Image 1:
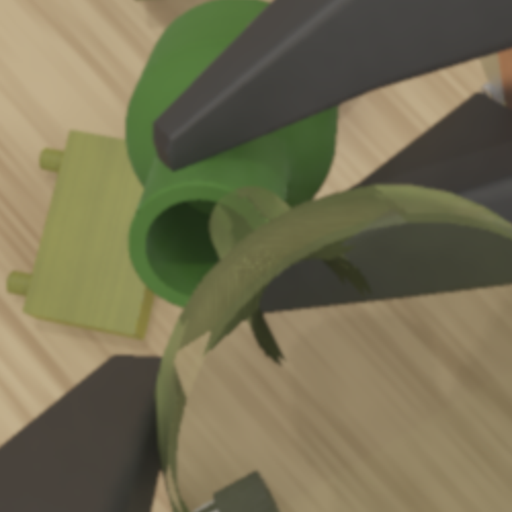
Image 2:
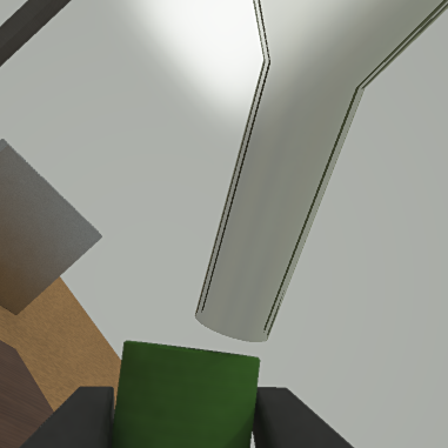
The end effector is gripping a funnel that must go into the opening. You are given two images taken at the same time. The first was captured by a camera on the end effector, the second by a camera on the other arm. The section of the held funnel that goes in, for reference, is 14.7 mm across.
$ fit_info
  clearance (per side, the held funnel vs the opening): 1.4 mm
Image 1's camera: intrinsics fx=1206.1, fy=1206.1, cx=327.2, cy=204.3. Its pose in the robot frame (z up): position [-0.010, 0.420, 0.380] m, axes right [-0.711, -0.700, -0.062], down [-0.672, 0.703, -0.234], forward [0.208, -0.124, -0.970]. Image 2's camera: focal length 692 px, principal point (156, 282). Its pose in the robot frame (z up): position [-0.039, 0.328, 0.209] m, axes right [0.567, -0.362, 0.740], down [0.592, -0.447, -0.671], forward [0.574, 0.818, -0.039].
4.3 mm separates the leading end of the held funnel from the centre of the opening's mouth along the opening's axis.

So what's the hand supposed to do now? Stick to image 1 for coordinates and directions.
Swing the funnel's back end 13° left and 16° away from the camera, pivoting on its tip. Shift the funnel 6 mm left and 8 mm away from the camera. Then guide it straight in.
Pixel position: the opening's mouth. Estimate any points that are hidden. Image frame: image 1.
(201, 249)
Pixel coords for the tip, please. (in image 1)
(249, 225)
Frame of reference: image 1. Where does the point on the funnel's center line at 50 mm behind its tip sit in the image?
(337, 347)
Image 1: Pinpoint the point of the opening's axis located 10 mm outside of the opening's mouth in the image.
(193, 284)
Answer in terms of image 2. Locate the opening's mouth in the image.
(191, 348)
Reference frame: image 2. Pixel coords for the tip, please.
(231, 326)
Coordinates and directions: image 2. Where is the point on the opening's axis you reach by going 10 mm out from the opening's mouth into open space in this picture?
(199, 289)
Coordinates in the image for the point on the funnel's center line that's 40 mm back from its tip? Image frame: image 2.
(316, 65)
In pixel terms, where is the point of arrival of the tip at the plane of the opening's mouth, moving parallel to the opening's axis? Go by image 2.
(228, 354)
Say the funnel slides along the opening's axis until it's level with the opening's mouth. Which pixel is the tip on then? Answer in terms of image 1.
(252, 211)
